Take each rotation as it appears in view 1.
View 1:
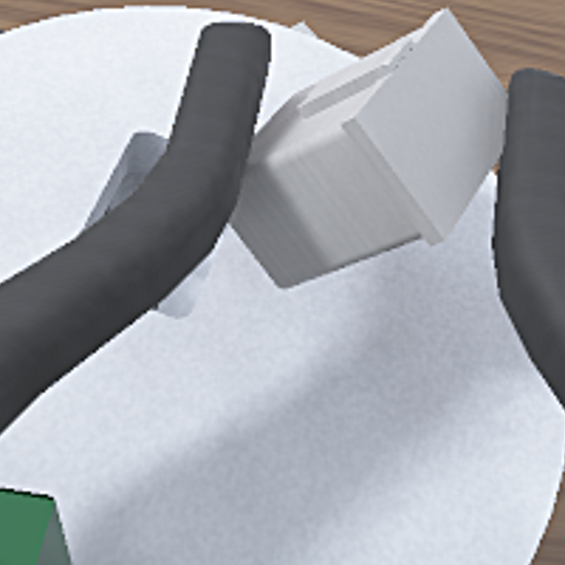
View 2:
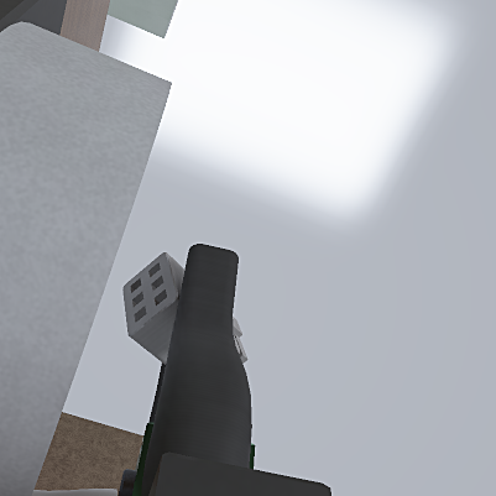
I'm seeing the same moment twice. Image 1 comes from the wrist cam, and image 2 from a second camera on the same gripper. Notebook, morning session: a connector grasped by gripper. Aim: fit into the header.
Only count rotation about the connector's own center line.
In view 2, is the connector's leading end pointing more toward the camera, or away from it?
Toward
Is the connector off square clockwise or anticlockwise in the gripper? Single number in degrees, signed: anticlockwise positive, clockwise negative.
-26
